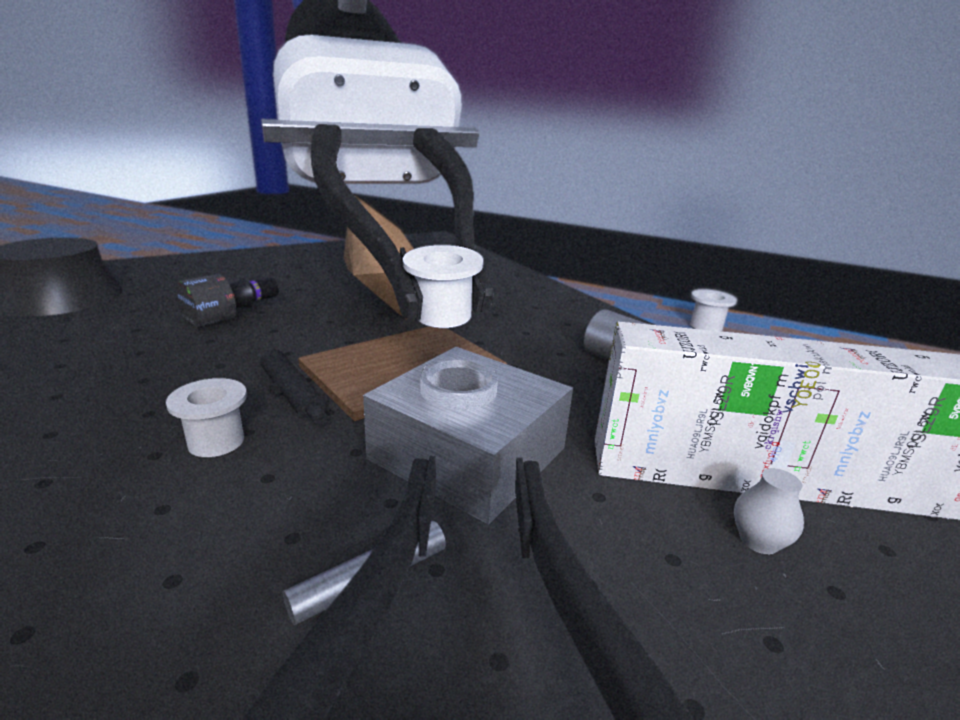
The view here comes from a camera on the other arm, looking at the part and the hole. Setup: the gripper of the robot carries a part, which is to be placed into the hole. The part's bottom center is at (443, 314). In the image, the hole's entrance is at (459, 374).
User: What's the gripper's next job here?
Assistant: Tilt the part's tail end 5 degrees away from the camera, pivoting on its bottom. Shift the part 6.3 mm right and 5.2 mm toward the camera. Then slide it straight in.
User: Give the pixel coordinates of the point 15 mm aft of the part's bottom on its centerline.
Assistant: (443, 274)
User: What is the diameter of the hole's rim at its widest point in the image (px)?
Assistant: 55
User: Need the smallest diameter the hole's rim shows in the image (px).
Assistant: 26
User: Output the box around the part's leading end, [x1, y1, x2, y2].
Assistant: [415, 302, 471, 327]
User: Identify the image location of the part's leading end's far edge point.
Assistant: (444, 302)
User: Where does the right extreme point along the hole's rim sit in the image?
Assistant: (486, 375)
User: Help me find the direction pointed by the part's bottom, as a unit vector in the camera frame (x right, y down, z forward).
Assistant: [-0.03, 0.85, 0.52]
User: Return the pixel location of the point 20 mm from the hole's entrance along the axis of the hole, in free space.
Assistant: (461, 323)
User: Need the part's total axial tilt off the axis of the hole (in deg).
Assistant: 5
